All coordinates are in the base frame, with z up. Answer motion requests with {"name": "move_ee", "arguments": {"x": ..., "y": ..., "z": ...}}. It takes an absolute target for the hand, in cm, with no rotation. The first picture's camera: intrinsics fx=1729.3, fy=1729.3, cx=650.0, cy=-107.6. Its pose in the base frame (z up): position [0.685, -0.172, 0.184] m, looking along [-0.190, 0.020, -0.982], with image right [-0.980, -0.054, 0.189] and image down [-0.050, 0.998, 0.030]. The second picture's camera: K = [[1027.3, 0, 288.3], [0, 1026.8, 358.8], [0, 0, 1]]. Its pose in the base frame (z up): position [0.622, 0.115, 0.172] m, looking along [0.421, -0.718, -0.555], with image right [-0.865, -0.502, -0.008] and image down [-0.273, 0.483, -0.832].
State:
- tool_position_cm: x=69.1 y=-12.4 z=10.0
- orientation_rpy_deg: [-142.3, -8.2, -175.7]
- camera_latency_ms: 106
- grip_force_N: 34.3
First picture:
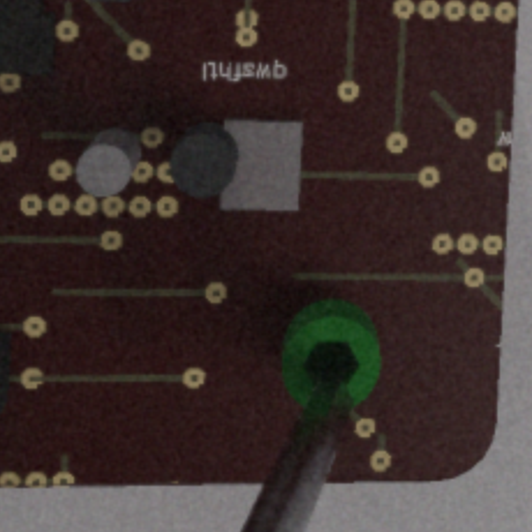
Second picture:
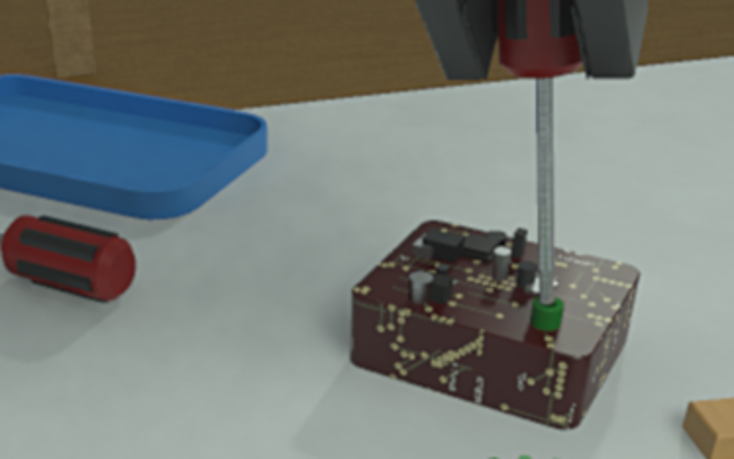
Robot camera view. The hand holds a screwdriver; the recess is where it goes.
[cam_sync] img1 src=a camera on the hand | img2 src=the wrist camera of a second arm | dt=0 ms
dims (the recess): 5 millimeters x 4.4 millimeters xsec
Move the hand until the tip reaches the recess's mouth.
{"name": "move_ee", "arguments": {"x": 69.1, "y": -12.7, "z": 9.8}}
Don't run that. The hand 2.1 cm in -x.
{"name": "move_ee", "arguments": {"x": 67.0, "y": -12.4, "z": 10.0}}
